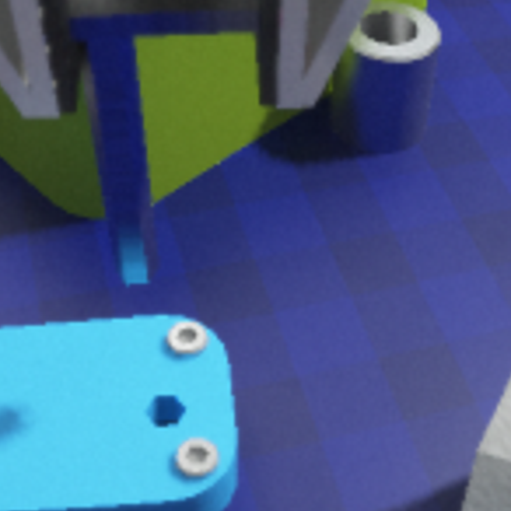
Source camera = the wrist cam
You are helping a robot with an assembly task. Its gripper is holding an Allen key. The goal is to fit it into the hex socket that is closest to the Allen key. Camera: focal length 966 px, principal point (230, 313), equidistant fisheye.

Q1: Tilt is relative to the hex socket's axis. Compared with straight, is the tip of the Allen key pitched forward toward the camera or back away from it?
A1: The tip is pitched back away from the camera.

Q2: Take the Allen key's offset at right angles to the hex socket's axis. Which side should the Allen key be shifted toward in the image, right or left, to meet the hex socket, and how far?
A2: Right, 1.3 mm

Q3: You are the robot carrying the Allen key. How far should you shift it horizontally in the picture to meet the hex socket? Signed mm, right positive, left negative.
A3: +1.3 mm

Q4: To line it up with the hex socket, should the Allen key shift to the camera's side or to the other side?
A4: the camera's side
